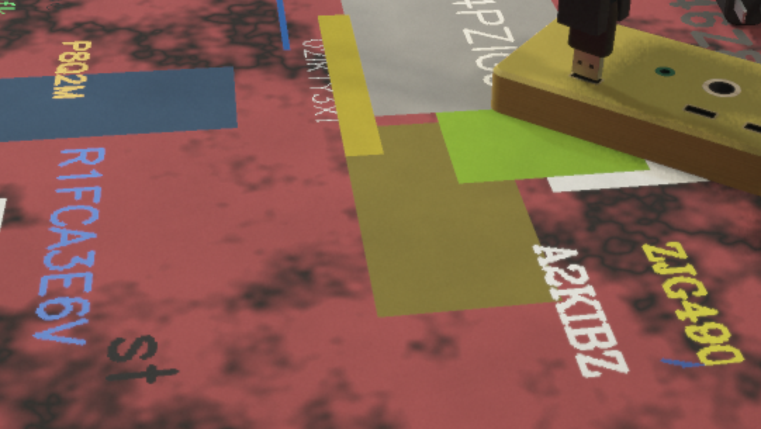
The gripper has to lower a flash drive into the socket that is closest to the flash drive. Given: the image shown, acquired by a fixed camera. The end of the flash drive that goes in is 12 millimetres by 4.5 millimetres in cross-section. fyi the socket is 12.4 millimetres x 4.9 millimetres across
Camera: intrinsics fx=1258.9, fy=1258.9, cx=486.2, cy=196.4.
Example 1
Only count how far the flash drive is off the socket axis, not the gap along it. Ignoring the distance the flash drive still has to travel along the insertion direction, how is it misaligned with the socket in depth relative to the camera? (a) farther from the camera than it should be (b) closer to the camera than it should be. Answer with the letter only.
b

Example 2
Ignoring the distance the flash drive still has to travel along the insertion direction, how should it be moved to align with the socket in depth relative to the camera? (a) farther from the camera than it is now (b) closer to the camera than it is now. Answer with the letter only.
a

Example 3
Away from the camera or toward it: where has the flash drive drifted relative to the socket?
Toward it
